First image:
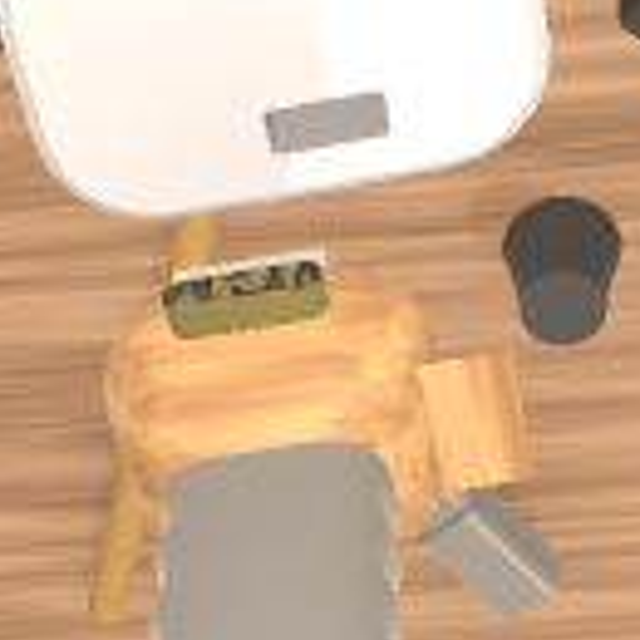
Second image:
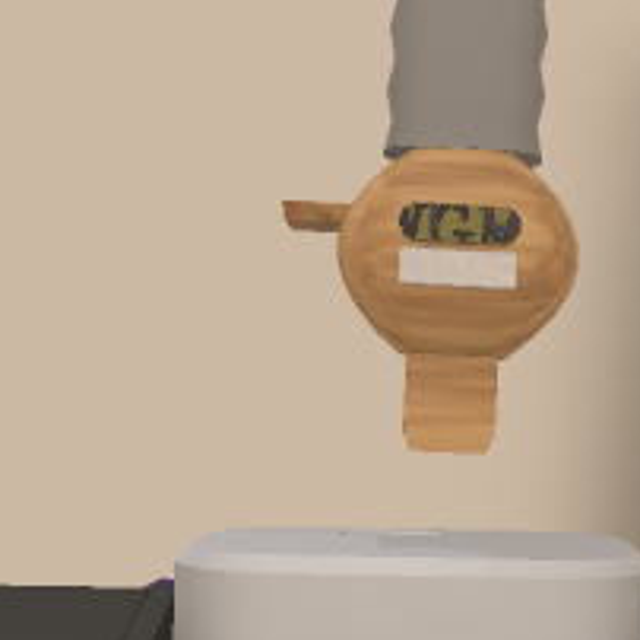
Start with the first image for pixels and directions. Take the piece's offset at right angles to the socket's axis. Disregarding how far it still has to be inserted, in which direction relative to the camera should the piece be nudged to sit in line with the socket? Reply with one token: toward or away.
toward

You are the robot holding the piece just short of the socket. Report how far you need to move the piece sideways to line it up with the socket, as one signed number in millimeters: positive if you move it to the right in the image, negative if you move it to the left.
+3.4 mm

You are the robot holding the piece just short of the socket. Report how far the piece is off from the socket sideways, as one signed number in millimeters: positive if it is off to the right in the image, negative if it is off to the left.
-3.4 mm

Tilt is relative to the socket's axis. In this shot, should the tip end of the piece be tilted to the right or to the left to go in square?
It should be tilted to the left.

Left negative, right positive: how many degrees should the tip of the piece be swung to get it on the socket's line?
-2°
